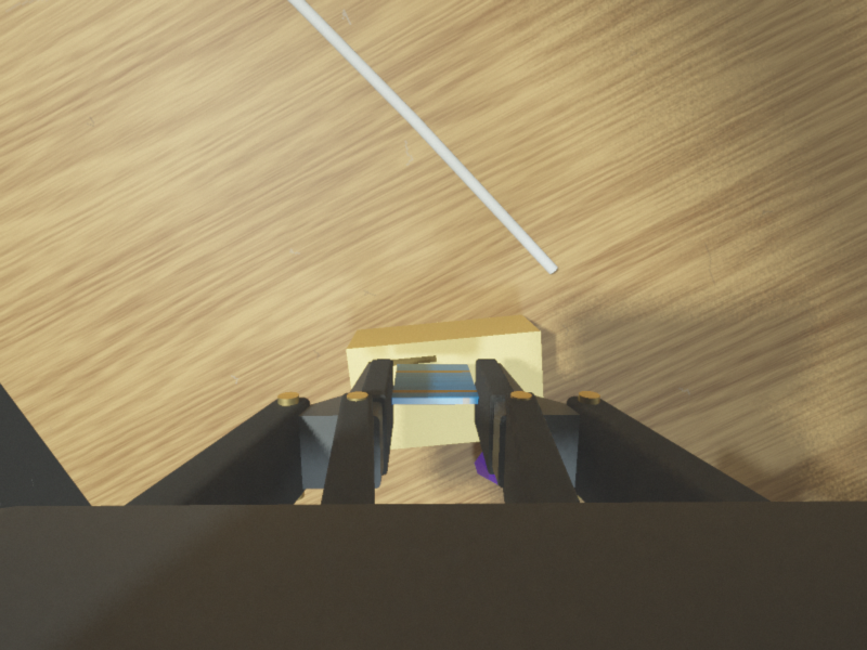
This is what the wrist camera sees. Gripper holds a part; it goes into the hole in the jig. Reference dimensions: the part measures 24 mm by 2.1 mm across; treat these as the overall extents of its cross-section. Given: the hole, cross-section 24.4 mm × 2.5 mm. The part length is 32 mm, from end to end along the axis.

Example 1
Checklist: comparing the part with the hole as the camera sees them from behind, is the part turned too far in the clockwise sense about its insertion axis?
Yes
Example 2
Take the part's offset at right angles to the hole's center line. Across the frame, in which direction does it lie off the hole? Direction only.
right
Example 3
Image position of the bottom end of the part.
[432, 366]
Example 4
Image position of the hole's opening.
[402, 361]
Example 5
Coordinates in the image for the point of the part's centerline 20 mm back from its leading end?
[434, 386]
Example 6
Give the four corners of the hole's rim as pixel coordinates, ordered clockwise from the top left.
[367, 361], [436, 355], [436, 362], [368, 368]
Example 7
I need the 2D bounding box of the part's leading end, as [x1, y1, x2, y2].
[397, 363, 467, 369]
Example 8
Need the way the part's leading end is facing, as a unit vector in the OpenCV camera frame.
[-0.01, -0.22, 0.98]
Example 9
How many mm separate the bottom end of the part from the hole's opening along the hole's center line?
7.4 mm
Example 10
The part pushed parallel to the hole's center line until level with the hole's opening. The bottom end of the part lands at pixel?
[431, 360]
